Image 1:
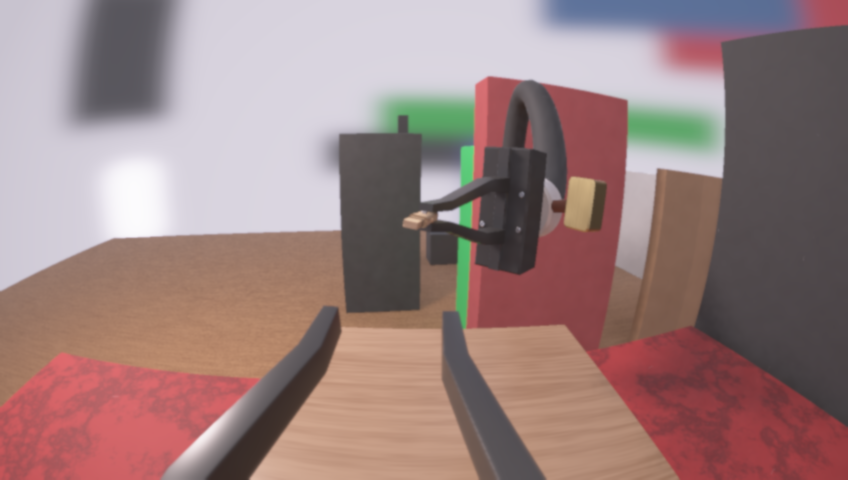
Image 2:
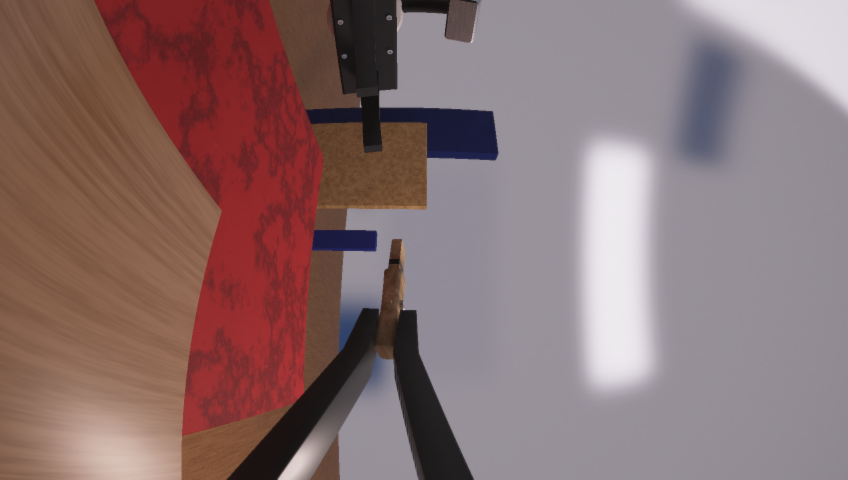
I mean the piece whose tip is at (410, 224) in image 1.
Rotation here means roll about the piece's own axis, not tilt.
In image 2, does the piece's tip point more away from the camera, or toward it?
away
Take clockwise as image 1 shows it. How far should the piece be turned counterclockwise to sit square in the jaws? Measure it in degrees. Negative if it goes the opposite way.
7
